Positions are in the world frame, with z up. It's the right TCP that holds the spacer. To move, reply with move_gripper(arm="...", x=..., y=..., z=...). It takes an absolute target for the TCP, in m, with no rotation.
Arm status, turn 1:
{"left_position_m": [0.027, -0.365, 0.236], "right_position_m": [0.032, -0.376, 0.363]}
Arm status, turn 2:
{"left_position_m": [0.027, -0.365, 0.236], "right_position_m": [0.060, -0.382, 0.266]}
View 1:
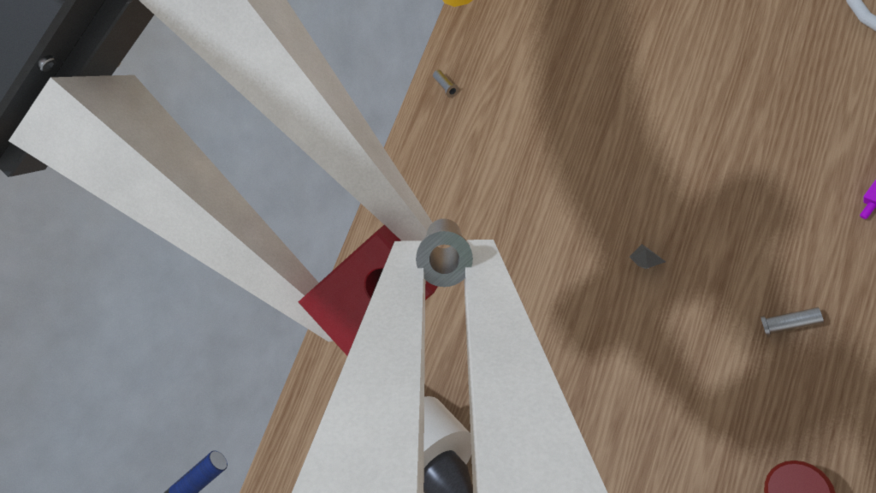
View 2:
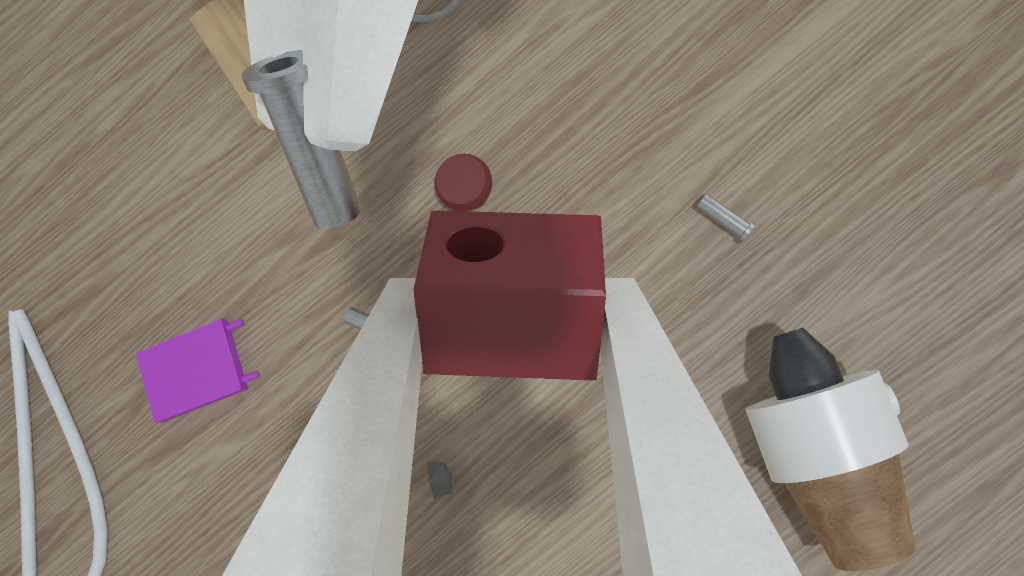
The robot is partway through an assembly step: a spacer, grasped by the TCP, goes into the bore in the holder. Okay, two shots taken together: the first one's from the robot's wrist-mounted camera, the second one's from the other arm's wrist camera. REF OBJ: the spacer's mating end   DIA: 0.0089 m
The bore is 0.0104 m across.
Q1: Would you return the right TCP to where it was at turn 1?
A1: move_gripper(arm="right", x=0.032, y=-0.376, z=0.363)
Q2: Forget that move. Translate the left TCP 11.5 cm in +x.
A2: move_gripper(arm="left", x=0.142, y=-0.365, z=0.236)
